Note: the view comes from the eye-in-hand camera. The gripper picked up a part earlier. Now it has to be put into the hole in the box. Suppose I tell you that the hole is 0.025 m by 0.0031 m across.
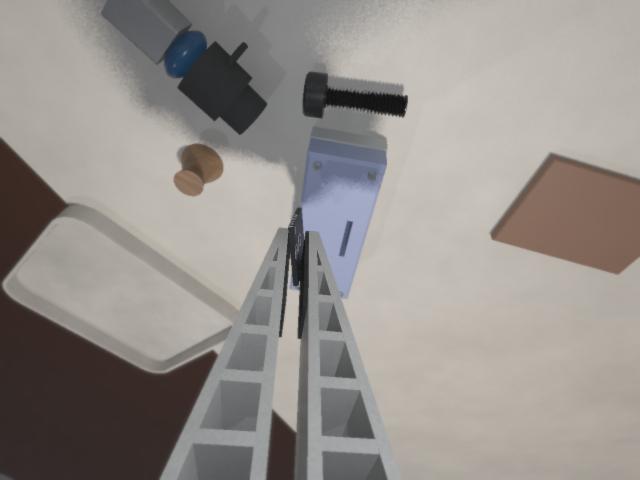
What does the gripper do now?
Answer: Swing the part's back end 23.4 degrees away from the camera, pivoting on its leading end. Twist it 13.2 degrees clockwise, as seen from its back end. Move the part 21.8 mm right and 16.4 mm away from the camera. Then guide it straight in.
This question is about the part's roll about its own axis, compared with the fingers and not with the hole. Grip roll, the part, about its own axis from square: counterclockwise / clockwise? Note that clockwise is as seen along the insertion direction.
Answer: Counterclockwise
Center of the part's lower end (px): [301, 233]
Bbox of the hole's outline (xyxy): [338, 220, 353, 256]
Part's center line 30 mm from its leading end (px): [293, 255]
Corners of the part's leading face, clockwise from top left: [297, 207], [301, 207], [305, 257], [301, 257]
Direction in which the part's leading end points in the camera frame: [0.06, -0.30, 0.95]
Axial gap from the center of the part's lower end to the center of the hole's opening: 19.1 mm
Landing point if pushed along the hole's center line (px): [306, 208]
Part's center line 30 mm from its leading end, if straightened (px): [290, 281]
